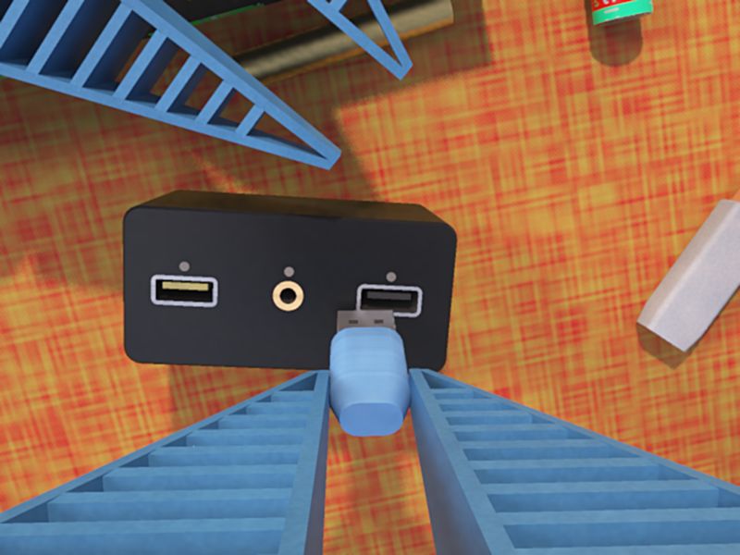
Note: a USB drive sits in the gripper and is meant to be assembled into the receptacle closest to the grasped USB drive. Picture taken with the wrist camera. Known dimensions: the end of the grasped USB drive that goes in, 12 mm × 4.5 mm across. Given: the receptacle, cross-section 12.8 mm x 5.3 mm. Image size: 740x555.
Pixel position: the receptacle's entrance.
(389, 300)
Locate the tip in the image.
(365, 319)
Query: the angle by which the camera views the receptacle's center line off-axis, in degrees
15 degrees
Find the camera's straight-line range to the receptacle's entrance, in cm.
15.1 cm
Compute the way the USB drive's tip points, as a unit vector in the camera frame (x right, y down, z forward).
[-0.03, -0.39, 0.92]
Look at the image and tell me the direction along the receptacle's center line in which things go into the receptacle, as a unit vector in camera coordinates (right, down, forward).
[-0.07, -0.21, 0.98]
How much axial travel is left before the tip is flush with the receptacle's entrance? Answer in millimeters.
Hard to tell when looking along the axis: about 0 to 16 mm. A side view would help.
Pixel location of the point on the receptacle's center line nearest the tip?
(390, 304)
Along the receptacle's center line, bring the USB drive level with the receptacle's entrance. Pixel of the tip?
(364, 315)
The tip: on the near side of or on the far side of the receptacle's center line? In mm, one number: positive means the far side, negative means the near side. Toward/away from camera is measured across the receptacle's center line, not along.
1.6
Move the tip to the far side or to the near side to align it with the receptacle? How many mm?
Near side, 1.6 mm
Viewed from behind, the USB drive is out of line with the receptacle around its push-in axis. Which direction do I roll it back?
Clockwise
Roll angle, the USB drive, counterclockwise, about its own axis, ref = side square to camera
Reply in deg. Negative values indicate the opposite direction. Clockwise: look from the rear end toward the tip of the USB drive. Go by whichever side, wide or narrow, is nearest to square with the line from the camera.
-3
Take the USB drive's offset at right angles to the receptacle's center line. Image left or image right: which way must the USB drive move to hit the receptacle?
Image right
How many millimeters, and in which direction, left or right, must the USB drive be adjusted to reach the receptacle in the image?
6.2 mm, right
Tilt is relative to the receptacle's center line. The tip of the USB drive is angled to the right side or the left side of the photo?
It is angled to the right side.
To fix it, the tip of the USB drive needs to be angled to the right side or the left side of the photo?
It needs to be angled to the left side.
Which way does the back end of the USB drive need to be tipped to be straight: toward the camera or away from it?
The back end needs to be tipped toward the camera.
